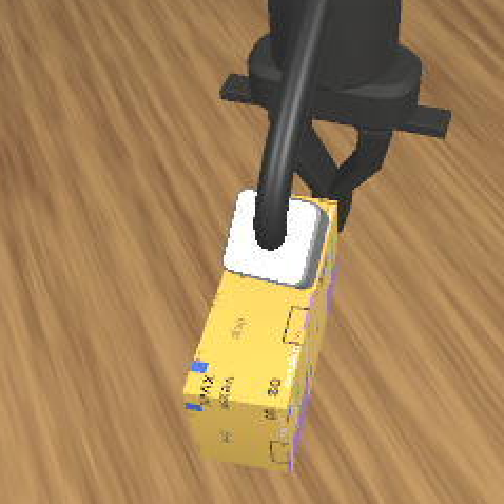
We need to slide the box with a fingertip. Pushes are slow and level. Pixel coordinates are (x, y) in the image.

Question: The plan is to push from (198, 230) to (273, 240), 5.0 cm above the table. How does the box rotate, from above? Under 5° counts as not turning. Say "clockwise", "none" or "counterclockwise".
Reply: clockwise
